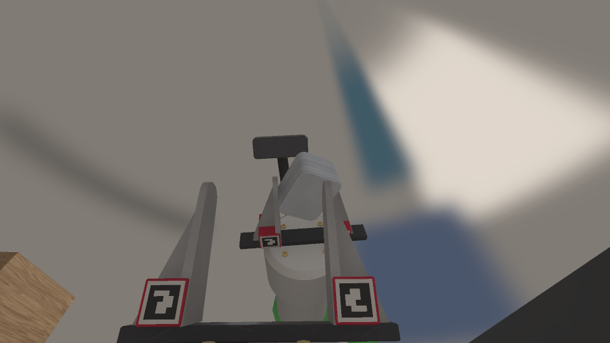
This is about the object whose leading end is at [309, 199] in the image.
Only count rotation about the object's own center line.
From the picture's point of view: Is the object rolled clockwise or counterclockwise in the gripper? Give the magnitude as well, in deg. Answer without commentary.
clockwise, 27 deg
